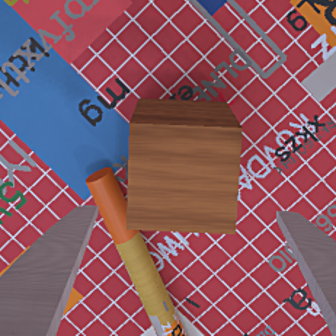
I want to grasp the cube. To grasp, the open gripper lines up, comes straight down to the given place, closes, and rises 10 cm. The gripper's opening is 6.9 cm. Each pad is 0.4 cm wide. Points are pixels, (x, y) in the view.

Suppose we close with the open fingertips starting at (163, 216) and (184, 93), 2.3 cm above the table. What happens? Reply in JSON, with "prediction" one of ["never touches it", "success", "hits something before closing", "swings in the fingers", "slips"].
{"prediction": "success"}
